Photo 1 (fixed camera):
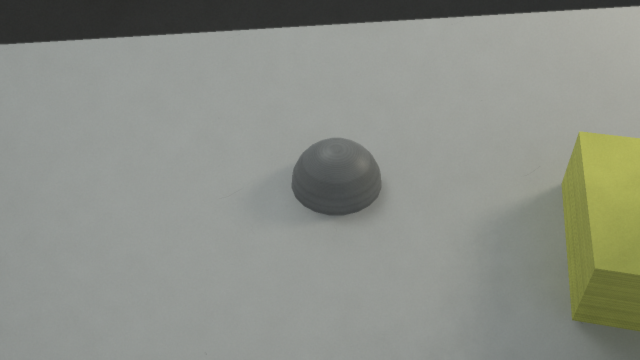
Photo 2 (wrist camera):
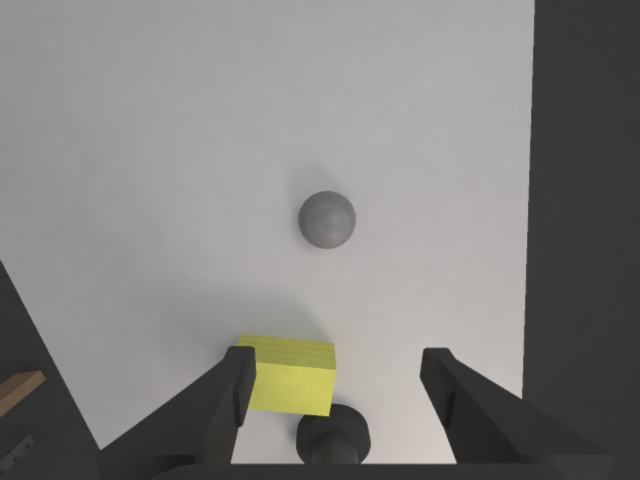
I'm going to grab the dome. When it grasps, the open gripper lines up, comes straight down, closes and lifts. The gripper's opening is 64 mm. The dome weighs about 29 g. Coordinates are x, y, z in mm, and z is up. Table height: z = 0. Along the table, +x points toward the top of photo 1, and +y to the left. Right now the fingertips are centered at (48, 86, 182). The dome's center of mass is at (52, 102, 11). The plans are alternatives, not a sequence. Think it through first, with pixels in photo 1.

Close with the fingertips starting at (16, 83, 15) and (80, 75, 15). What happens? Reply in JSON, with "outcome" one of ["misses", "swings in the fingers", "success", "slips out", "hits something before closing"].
Open fingertips: (371, 205) and (378, 135)
Their height above the table: 15 mm
Way in: clear.
The fingers overlap it by 7 mm from their tips.
They meet a corner or a slope.
That's too steep for friction to hold.
Answer: {"outcome": "slips out"}

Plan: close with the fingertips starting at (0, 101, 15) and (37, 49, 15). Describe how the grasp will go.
Open fingertips: (340, 227) and (425, 180)
Their height above the table: 15 mm
Way in: clear.
Between the pads: nothing. They close 13 mm to the side of it.
Answer: The fingers miss it, and close on air.
